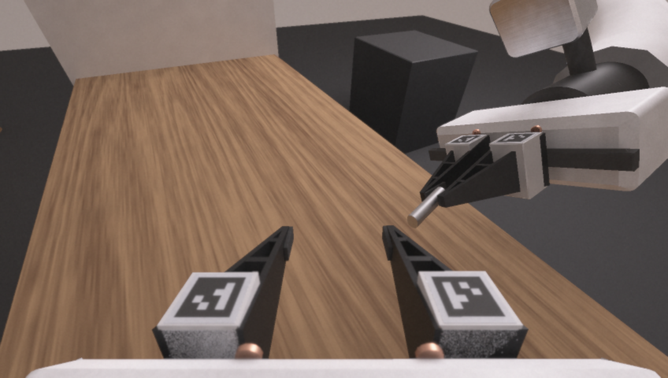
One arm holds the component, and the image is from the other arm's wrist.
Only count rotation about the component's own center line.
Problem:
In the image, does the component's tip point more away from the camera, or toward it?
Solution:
Toward
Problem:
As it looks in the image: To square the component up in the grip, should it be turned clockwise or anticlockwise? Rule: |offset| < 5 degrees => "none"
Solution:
Anticlockwise
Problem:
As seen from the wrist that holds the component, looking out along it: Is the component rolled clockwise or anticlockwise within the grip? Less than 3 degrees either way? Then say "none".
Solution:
Anticlockwise
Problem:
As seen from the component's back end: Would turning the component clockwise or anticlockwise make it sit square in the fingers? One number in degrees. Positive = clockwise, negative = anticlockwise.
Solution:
+18
